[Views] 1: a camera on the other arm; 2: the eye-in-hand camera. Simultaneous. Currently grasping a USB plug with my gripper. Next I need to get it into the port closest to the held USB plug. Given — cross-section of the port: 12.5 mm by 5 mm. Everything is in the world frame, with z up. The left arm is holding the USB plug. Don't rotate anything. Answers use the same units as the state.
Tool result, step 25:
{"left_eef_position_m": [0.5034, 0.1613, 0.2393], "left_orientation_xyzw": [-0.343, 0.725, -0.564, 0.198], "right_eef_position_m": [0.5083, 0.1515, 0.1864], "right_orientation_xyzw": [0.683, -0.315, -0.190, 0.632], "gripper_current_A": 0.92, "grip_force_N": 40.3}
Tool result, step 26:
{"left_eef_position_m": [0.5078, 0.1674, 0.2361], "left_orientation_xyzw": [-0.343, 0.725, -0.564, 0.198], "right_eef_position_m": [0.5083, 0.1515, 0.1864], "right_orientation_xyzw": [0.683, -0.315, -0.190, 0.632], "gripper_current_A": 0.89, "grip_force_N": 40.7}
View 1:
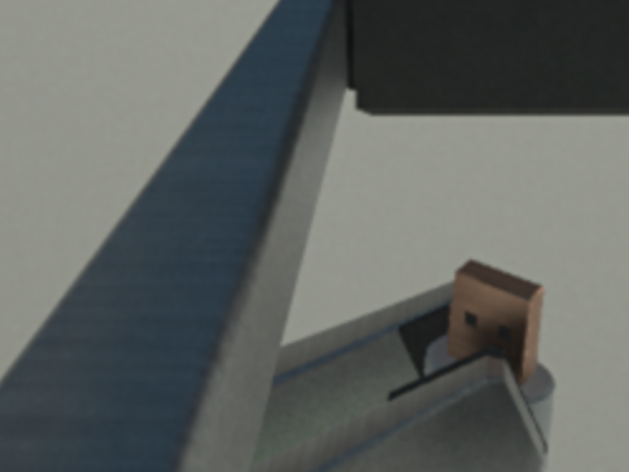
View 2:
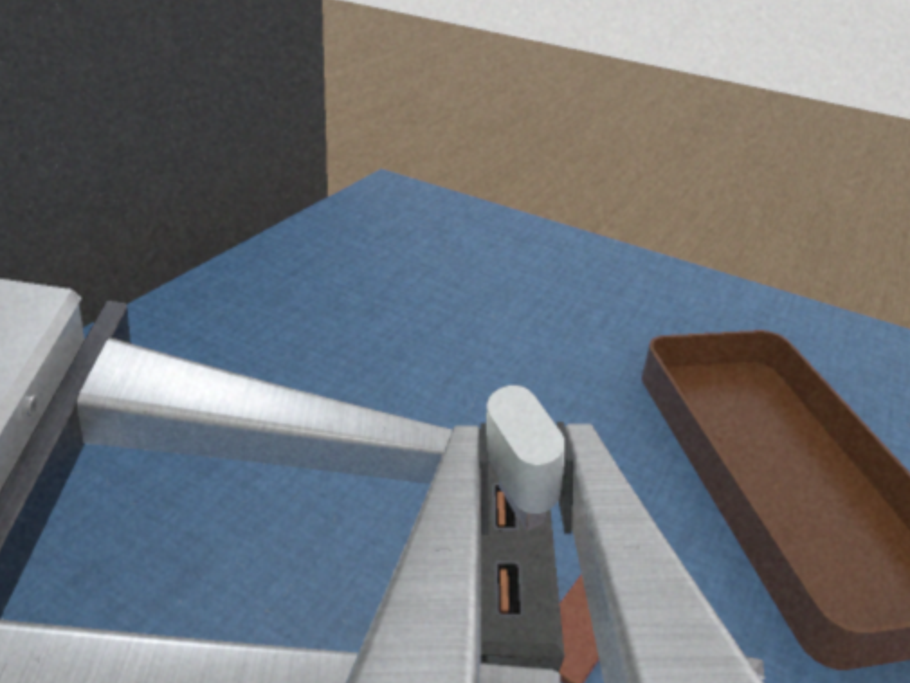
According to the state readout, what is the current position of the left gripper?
[0.5078, 0.1674, 0.2361]
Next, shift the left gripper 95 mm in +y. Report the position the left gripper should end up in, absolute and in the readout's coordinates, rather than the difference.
[0.5078, 0.2624, 0.2361]
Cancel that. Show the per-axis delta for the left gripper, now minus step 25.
[0.0044, 0.0061, -0.0032]
